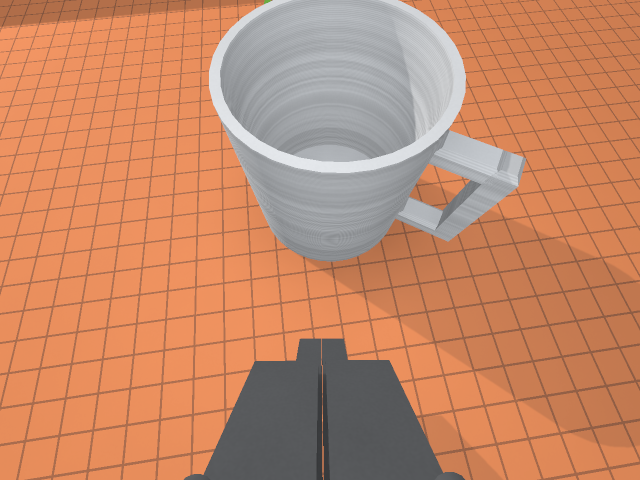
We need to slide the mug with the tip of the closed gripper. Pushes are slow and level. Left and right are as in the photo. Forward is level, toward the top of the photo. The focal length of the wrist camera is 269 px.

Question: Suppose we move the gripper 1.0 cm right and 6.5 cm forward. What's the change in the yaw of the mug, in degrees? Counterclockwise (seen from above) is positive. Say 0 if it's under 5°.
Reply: 0

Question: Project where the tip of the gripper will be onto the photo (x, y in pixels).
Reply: (342, 205)
